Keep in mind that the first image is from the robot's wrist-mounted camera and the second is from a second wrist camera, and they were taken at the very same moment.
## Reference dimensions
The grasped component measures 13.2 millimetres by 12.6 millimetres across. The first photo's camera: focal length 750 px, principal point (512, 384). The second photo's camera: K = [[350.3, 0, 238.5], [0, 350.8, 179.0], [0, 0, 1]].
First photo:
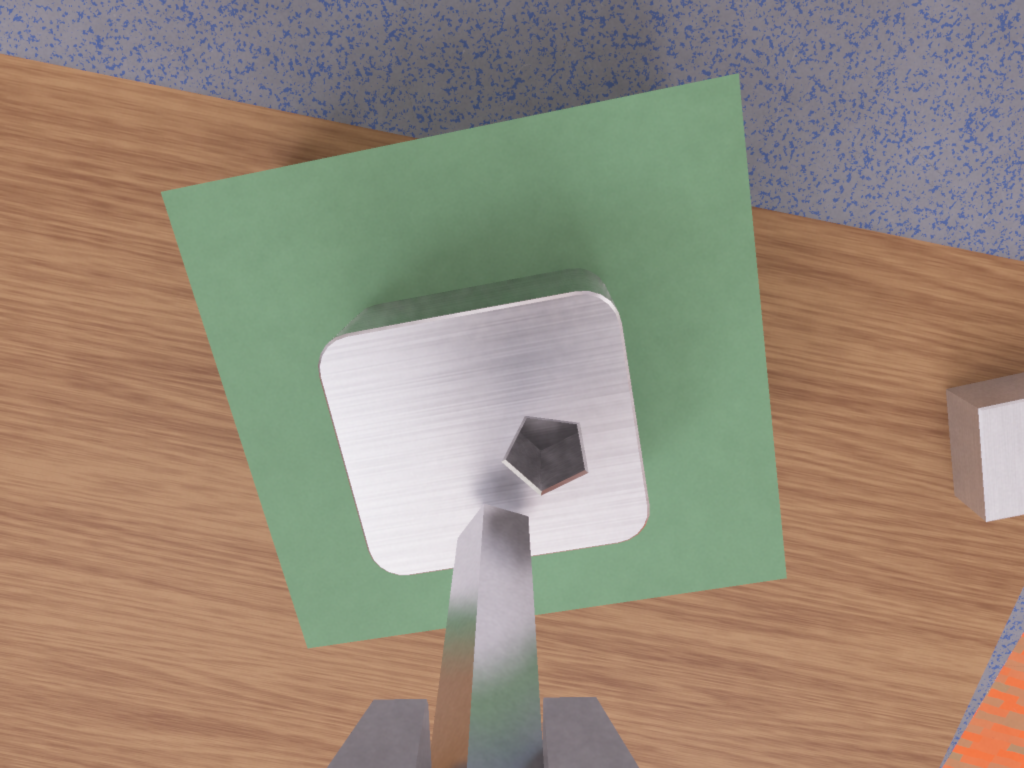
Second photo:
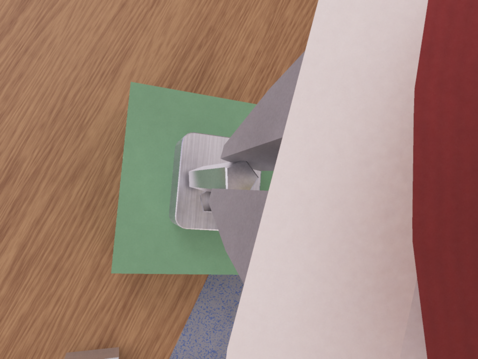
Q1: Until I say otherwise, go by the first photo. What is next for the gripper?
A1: Swing the grasped component's tail end 2° to the left, pivoting on its tip. Roll it 10° anticlockwise, as seen from its tail end. Shift the grasped component 8.4 mm to the right and 12.8 mm nearer to the camera. Then push it straight in.
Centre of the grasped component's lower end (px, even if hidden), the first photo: (496, 535)
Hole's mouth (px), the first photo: (547, 454)
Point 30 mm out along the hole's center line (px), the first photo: (549, 536)
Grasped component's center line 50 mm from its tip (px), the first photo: (491, 750)
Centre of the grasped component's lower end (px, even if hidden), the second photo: (199, 178)
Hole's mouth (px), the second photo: (212, 200)
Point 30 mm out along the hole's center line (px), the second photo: (228, 201)
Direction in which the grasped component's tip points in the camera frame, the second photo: [-0.32, 0.00, 0.95]
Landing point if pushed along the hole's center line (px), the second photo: (196, 179)
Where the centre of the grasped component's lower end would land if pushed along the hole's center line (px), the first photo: (499, 515)
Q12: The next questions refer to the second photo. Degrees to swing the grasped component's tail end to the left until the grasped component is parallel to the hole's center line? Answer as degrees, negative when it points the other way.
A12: 0
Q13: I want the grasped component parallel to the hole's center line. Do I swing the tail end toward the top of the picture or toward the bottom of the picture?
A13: Up
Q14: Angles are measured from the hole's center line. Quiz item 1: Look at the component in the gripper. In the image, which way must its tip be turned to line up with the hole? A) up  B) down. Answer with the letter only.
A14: B
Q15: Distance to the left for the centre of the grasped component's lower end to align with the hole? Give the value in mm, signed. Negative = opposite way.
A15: -9.7
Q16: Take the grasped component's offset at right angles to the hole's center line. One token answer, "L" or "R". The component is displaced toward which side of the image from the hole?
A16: L
